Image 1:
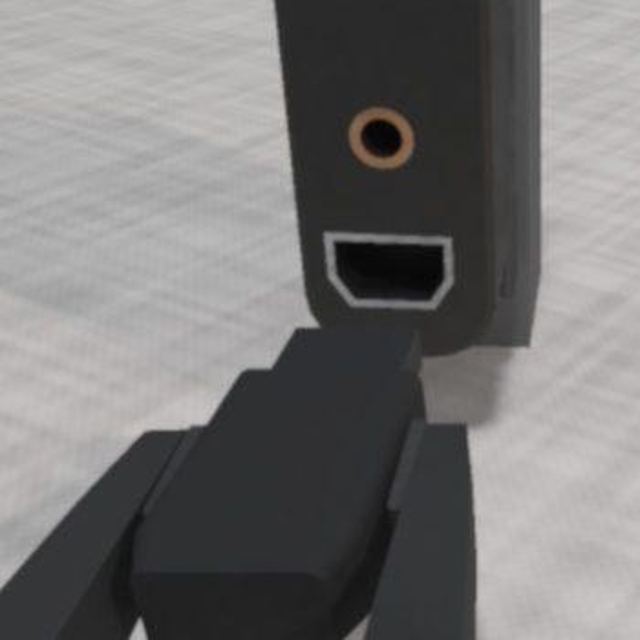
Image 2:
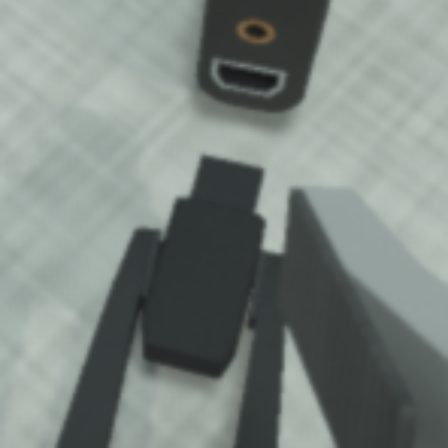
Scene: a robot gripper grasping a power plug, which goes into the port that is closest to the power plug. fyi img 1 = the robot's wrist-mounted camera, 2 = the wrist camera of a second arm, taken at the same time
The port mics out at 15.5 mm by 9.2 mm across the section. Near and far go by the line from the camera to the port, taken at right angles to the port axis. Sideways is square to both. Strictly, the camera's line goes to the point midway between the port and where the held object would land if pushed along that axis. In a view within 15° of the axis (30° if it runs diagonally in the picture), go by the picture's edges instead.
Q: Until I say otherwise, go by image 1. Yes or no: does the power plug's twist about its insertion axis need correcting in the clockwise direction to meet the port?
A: Yes

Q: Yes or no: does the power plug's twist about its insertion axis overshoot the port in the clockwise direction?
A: No

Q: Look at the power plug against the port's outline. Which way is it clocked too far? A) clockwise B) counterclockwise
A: B

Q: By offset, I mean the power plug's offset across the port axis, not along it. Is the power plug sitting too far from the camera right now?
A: No

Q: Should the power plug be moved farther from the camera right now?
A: Yes

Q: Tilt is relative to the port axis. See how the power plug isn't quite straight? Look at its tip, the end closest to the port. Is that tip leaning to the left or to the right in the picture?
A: Right

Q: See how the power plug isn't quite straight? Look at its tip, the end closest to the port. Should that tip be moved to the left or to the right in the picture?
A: Left

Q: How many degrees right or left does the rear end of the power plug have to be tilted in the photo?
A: 3° right.
